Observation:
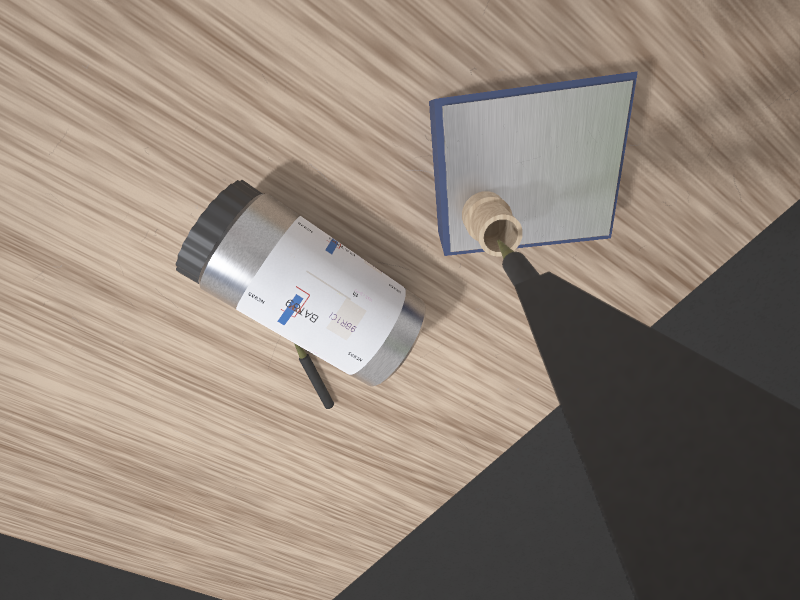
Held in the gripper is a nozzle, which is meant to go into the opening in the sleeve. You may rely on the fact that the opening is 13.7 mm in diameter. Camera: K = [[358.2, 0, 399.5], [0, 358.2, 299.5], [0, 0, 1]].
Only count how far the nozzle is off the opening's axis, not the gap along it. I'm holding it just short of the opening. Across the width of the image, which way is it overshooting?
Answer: To the left.
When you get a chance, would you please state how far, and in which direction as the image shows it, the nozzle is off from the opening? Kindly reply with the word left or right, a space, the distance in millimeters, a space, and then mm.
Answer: left 1.6 mm
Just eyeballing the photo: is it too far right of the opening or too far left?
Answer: It's too far left.
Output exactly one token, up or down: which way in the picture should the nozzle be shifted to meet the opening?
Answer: up
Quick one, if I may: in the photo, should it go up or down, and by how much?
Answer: Up, 0.9 mm
